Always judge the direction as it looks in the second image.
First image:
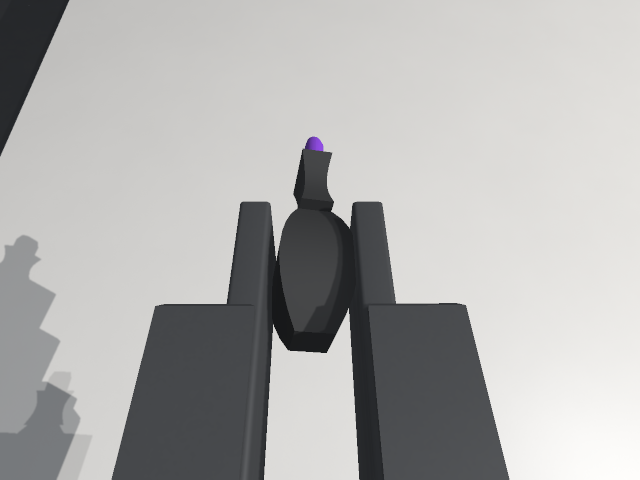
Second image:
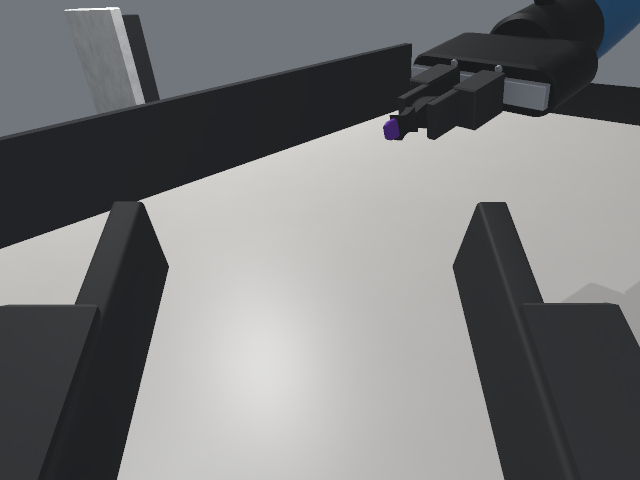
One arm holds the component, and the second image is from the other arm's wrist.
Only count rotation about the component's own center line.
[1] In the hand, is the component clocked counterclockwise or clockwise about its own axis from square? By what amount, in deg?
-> counterclockwise, 10 deg
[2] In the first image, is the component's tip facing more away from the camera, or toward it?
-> away
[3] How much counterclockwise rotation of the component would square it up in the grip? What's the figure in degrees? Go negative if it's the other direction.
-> -10
